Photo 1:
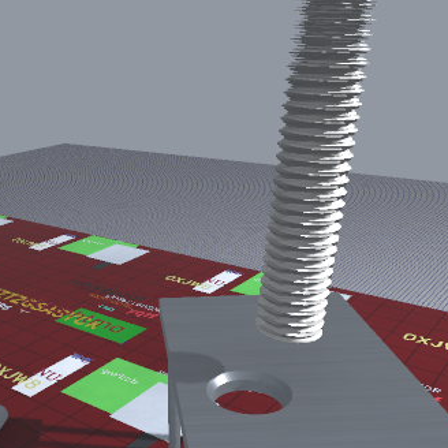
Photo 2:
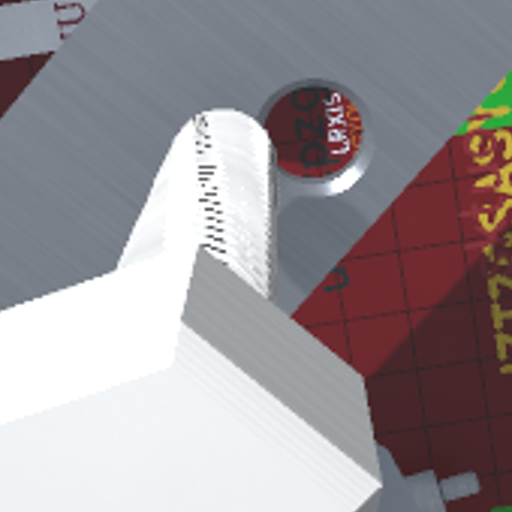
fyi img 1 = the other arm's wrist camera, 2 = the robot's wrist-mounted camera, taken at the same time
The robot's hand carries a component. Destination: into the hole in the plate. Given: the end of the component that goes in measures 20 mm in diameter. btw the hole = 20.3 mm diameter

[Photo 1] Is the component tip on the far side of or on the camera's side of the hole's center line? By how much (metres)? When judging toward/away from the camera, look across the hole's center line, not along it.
0.0142 m to the far side

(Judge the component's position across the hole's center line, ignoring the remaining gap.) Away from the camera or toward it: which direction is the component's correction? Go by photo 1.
Toward the camera.

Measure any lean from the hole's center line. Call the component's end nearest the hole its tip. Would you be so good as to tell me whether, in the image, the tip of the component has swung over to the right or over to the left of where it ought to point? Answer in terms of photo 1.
It has swung 4° over to the left.

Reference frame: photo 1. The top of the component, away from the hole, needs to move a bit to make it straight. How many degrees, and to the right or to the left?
4° to the left

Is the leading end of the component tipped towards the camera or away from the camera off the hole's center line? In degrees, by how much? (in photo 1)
1° away

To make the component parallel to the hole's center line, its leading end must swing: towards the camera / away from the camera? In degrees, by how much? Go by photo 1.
1° towards
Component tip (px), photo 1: [288, 329]
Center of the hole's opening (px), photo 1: [248, 391]
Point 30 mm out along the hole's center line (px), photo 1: [253, 294]
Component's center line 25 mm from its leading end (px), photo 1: [299, 250]
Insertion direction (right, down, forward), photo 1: [0.03, 0.94, 0.35]
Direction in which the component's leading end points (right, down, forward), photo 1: [-0.03, 0.92, 0.38]
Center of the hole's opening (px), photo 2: [314, 138]
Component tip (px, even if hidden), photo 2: [223, 160]
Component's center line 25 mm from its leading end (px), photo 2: [215, 198]
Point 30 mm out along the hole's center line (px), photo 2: [325, 190]
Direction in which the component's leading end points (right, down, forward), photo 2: [0.02, -0.10, 0.99]
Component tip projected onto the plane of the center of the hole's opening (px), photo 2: [225, 138]
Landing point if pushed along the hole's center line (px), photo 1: [285, 370]
